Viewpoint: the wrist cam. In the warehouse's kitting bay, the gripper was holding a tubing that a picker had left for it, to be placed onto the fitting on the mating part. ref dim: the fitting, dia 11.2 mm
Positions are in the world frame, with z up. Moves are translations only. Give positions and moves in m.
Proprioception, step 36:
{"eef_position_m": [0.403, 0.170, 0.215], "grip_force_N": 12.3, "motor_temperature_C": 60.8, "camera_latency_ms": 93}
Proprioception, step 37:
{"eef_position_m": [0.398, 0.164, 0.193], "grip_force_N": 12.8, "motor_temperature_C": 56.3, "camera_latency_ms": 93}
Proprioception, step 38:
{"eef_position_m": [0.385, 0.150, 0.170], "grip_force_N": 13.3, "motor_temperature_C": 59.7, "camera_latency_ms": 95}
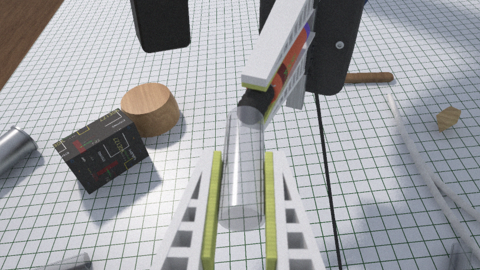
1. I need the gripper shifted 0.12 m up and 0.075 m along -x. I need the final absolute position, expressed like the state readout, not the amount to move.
[0.310, 0.150, 0.290]
